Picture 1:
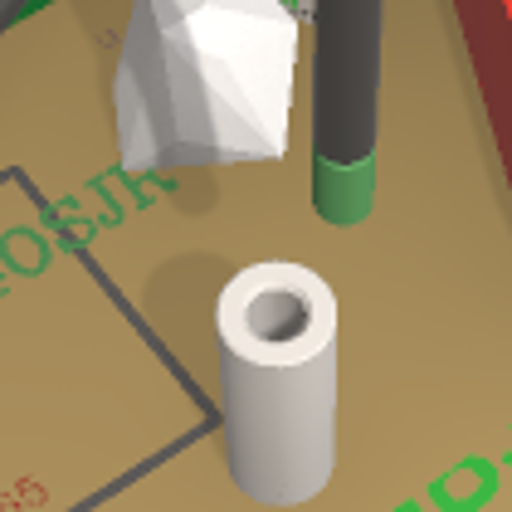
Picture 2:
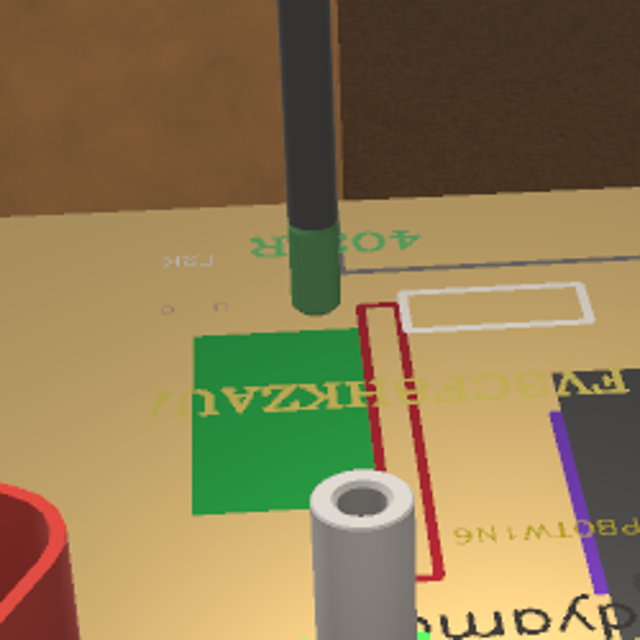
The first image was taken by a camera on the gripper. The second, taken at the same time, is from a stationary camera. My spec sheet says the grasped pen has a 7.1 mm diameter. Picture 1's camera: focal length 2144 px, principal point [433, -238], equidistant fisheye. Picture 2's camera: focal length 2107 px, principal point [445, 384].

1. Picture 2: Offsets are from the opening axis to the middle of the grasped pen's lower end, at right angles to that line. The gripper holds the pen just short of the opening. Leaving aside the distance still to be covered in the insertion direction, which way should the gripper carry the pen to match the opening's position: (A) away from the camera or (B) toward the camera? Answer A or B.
B
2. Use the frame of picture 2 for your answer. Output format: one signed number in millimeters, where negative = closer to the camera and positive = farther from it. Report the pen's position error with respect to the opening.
6.1
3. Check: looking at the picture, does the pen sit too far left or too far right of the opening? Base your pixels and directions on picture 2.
Too far left
